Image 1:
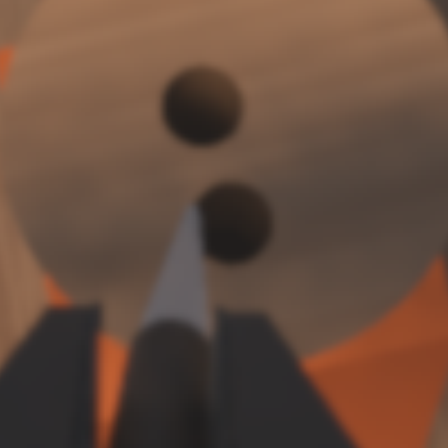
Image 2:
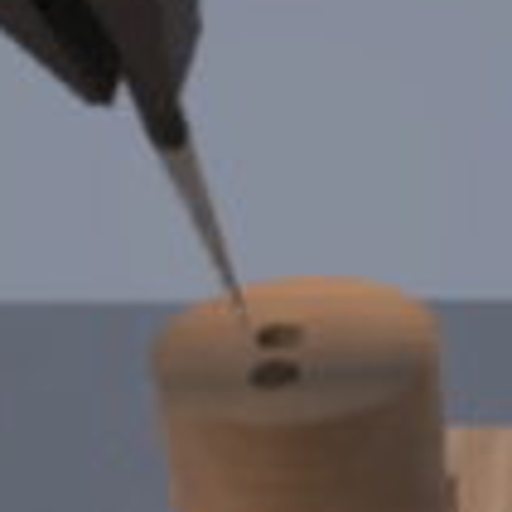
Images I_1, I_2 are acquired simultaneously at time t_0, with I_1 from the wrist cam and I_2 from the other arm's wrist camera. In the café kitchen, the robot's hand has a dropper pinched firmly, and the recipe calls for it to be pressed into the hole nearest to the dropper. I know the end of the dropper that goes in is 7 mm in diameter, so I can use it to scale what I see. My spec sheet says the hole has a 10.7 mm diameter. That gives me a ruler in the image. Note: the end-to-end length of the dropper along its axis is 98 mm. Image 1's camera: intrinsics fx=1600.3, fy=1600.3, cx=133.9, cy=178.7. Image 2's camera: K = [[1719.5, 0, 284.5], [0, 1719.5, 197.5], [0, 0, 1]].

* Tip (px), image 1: (192, 210)
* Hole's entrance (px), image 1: (231, 223)
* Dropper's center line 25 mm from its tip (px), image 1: (183, 270)
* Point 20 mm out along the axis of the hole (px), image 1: (236, 202)
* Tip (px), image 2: (244, 320)
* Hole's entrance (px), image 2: (274, 374)
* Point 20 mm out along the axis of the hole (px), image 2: (264, 287)
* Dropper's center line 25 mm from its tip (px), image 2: (210, 236)
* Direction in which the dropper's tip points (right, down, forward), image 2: [0.24, 0.68, 0.69]
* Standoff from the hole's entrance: 12.1 mm
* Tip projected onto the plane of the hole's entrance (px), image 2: (250, 371)
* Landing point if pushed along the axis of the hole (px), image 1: (191, 222)

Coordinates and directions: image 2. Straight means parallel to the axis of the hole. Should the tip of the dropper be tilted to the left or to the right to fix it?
The tip should be tilted to the left.

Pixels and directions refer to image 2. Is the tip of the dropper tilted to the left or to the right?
The tip is tilted to the right.

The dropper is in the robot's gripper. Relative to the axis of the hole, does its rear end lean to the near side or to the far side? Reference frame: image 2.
Near side

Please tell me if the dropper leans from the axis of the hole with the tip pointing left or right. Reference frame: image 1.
Right
